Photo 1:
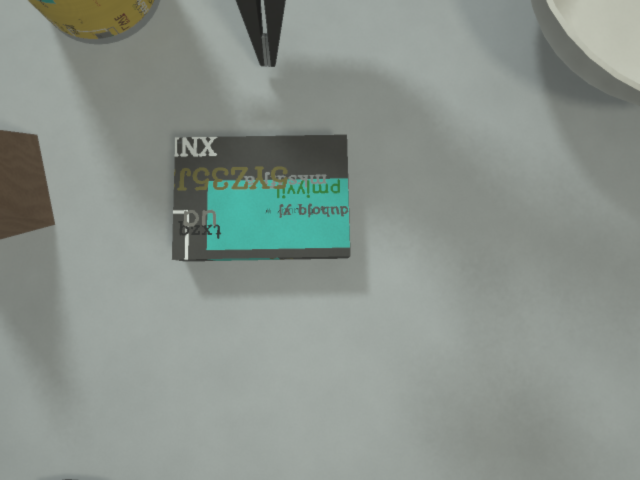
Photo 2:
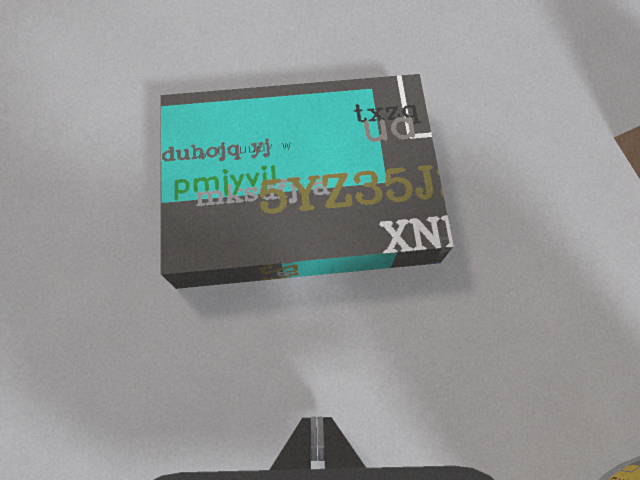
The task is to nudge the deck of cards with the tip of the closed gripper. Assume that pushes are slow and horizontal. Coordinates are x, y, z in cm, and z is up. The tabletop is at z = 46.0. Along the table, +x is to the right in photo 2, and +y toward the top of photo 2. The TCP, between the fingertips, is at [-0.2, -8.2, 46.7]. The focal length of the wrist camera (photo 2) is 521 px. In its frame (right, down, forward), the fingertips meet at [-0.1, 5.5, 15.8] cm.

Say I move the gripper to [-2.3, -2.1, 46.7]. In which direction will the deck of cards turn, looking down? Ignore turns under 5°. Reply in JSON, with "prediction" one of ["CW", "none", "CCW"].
{"prediction": "CW"}
